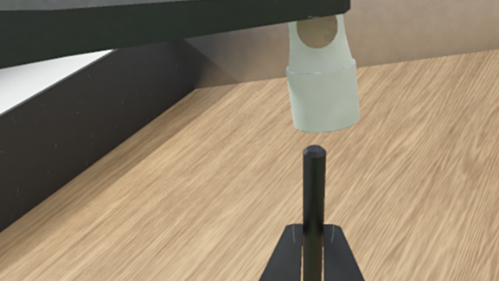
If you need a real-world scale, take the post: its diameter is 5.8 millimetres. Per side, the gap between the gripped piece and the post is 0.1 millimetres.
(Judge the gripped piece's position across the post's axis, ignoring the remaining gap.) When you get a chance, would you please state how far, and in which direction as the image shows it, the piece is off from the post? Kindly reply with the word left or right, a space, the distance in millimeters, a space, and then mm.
right 2.6 mm
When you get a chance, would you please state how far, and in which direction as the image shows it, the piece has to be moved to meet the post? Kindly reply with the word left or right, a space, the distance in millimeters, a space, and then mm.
left 2.6 mm
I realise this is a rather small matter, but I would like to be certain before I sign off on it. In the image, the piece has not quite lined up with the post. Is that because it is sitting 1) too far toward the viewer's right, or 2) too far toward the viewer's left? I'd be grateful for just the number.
1
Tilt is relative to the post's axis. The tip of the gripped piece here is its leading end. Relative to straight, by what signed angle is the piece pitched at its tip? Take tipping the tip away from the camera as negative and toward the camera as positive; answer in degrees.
+7°
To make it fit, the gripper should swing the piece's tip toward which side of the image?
Left
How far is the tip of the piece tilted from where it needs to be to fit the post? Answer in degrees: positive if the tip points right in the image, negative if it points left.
+8°
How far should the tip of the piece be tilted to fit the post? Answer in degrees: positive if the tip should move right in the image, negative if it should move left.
-8°
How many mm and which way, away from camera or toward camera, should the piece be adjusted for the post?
2.2 mm away from the camera.
